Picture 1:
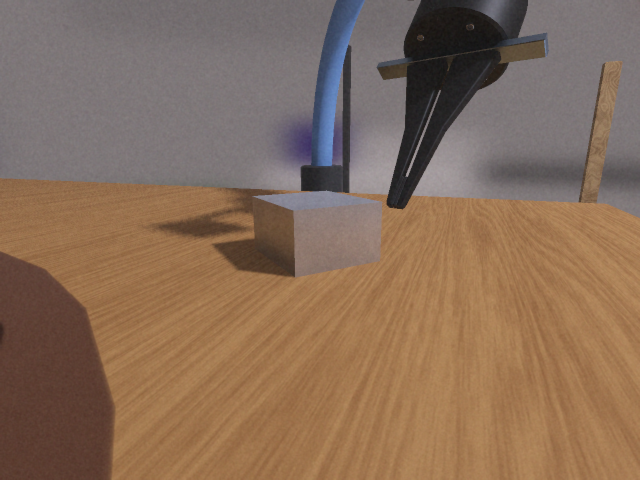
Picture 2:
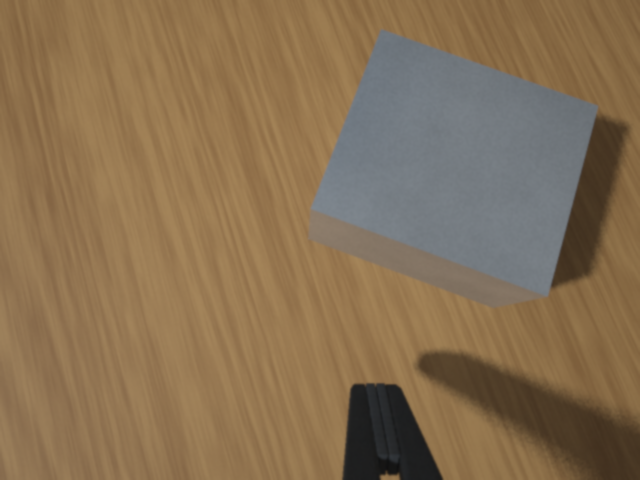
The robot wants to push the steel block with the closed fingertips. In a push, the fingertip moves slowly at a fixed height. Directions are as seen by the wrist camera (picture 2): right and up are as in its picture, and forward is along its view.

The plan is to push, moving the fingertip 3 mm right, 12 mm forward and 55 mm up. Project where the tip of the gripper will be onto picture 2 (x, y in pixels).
[379, 163]

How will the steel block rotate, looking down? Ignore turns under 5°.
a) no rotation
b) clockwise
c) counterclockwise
b

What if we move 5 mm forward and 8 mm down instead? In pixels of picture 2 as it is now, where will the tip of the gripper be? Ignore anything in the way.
[372, 419]

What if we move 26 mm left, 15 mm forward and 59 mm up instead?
[270, 148]
